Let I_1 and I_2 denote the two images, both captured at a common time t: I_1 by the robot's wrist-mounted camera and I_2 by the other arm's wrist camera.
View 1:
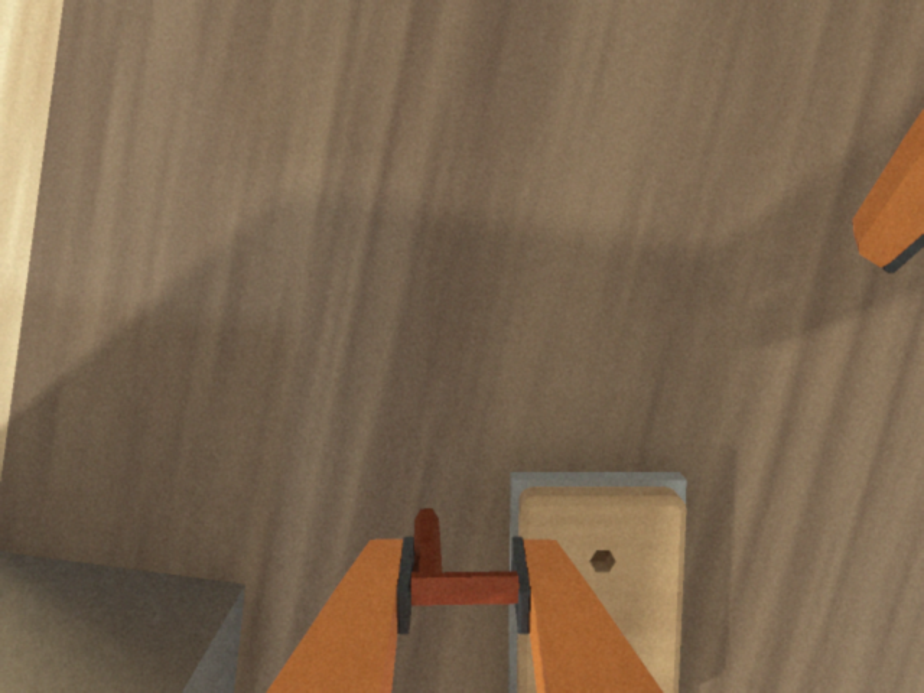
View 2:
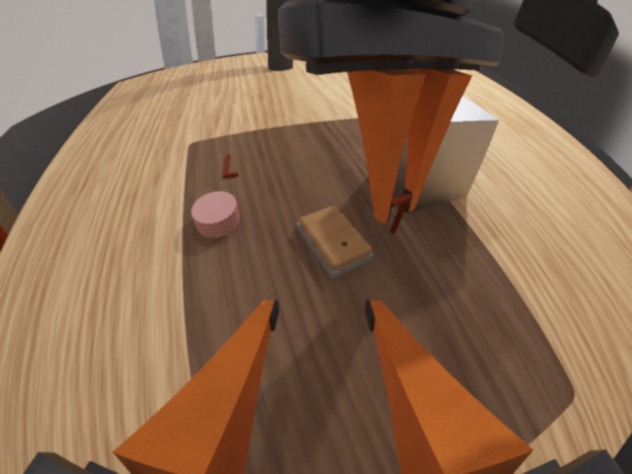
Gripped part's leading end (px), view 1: (426, 518)
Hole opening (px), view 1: (602, 561)
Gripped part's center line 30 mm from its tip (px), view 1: (427, 572)
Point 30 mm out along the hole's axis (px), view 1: (635, 638)
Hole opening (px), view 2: (344, 243)
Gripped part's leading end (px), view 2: (392, 231)
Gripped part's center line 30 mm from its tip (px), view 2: (403, 204)
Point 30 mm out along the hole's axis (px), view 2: (349, 213)
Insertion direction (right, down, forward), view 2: [-0.04, 0.66, 0.75]
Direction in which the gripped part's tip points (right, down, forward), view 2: [-0.05, 0.59, 0.81]
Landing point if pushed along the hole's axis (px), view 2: (390, 236)
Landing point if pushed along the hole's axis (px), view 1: (428, 508)
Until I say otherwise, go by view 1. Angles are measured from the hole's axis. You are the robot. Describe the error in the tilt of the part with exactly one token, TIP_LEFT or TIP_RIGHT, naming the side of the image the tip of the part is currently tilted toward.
TIP_LEFT
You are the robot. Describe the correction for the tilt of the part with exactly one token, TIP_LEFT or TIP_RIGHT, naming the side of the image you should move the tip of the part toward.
TIP_RIGHT
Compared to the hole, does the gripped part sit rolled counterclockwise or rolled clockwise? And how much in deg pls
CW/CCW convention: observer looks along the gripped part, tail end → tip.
0 degrees
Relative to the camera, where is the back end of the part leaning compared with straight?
Toward the camera
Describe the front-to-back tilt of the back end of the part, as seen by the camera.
Leaning toward the camera
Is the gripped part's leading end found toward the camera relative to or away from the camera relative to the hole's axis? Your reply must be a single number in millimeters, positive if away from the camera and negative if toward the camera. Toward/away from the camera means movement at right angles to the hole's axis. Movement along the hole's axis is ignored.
-17.0
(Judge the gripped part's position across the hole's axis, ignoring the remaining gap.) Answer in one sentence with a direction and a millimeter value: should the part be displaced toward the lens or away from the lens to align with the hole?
It should be displaced 17.0 mm away from the lens.
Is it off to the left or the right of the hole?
left
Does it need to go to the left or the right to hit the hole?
right
